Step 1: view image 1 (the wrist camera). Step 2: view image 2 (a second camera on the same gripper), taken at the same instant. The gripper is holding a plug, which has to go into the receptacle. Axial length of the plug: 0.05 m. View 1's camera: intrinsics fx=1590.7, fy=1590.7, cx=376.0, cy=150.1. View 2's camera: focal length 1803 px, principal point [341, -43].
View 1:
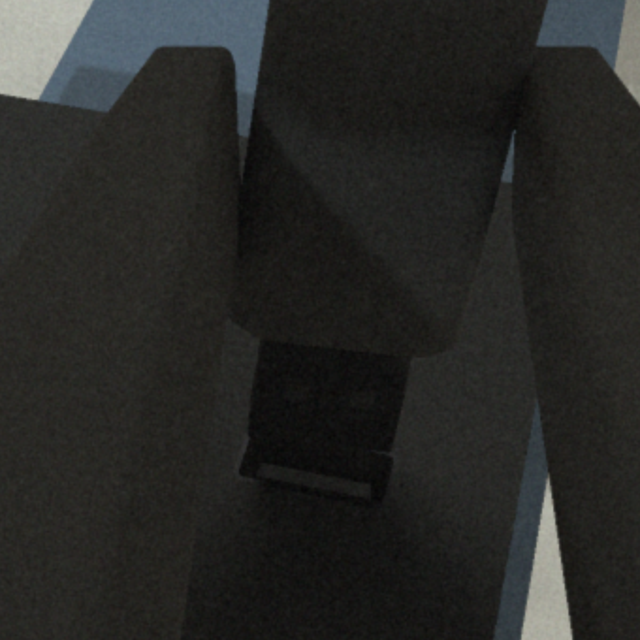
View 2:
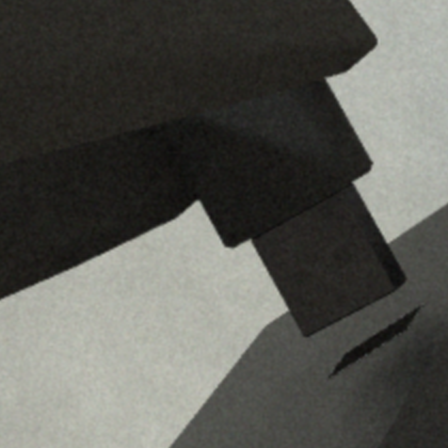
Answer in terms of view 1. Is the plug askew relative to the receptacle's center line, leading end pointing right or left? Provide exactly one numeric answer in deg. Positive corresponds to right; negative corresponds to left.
-8

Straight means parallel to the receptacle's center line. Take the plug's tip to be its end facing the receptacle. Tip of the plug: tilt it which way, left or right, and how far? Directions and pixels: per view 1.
8° to the right

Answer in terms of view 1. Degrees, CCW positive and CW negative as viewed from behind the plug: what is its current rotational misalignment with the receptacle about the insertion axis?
12°

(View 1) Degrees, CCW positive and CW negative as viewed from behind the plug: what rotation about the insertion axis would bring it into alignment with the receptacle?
-12°

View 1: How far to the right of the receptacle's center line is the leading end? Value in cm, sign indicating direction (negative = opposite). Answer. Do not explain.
0.02

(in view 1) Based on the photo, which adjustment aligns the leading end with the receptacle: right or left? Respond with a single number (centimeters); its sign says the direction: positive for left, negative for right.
0.02

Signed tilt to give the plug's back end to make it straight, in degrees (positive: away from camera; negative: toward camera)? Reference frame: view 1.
-10°

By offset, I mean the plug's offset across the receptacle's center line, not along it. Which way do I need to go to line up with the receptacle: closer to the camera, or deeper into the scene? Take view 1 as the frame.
Closer to the camera.
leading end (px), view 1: [319, 427]
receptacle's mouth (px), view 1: [316, 466]
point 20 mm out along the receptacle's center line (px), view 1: [318, 312]
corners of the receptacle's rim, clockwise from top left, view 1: [252, 428], [395, 456], [382, 505], [237, 475]
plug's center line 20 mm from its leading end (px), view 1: [358, 239]
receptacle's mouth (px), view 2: [375, 342]
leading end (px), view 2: [356, 309]
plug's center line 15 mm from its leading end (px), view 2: [287, 185]
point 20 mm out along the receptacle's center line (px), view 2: [251, 198]
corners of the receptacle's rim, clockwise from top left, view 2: [345, 353], [423, 304], [406, 329], [327, 379]
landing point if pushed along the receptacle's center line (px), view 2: [379, 336]
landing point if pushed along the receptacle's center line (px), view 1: [319, 453]

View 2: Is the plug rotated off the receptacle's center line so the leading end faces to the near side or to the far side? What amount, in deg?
5° to the near side

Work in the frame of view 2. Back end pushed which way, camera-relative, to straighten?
Toward the camera.

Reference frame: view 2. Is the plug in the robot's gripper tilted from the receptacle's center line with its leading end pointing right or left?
left
